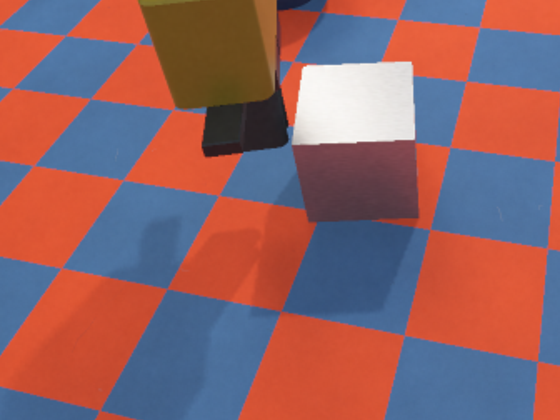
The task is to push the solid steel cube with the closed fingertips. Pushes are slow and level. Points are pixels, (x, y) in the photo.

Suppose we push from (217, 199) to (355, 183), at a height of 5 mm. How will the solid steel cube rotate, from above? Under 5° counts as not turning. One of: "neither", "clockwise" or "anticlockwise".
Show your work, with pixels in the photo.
In the photo, it goes mostly right.
The center of mass is at (360, 141). Projected to the push's height, it's at (364, 171).
The push's line passes below the center of mass.
Pushing right, below the center of mass, turns it counterclockwise.
Answer: anticlockwise
